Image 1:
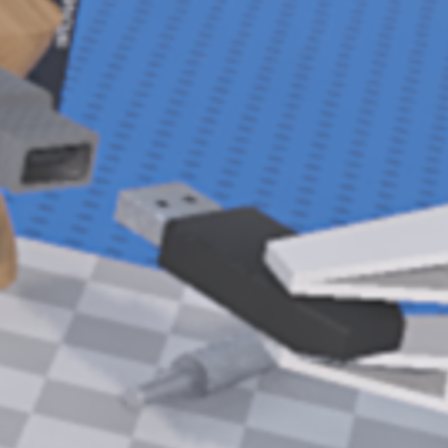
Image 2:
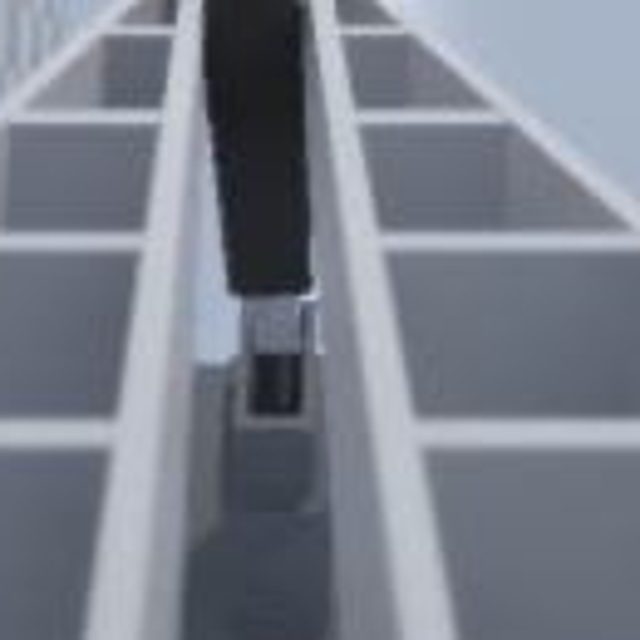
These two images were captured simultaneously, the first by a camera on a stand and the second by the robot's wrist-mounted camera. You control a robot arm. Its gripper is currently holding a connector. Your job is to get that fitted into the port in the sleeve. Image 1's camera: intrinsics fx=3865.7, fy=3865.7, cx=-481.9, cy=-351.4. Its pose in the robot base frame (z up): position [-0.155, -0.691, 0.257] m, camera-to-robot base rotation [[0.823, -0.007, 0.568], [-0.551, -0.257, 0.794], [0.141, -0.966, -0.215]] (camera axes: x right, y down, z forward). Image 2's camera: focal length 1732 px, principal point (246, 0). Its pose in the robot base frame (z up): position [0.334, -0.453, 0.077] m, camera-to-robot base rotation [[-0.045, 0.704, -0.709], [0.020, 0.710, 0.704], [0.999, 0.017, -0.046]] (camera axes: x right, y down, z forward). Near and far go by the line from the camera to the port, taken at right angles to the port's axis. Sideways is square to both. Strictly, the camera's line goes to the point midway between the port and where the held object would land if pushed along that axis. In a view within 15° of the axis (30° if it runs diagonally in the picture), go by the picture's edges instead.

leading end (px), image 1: (147, 199)
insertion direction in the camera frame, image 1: [-0.55, -0.26, 0.79]

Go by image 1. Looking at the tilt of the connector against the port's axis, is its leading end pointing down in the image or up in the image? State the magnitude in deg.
2 deg up

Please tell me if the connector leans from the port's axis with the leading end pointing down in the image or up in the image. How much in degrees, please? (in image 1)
2 deg up
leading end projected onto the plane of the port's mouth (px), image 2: (277, 392)
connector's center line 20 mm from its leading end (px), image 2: (265, 163)
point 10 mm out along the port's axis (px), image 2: (276, 304)
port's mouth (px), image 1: (56, 163)
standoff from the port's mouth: 15.7 mm
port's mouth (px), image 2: (277, 361)
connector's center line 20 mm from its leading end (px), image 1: (241, 258)
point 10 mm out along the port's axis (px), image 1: (101, 188)
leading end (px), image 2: (276, 300)
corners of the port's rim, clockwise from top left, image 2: (256, 311), (301, 312), (298, 414), (251, 412)

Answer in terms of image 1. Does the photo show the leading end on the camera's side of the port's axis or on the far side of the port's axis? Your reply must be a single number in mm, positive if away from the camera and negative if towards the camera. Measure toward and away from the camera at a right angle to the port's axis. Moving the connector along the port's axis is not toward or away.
3.2

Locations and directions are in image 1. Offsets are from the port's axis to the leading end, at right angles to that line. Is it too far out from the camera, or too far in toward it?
Too far out from the camera, 3.2 mm.
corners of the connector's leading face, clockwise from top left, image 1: (118, 190), (180, 180), (175, 208), (113, 219)

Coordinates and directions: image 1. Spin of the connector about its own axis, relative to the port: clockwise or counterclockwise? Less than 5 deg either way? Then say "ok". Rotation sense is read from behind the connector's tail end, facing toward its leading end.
ok
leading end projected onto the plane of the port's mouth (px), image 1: (74, 160)
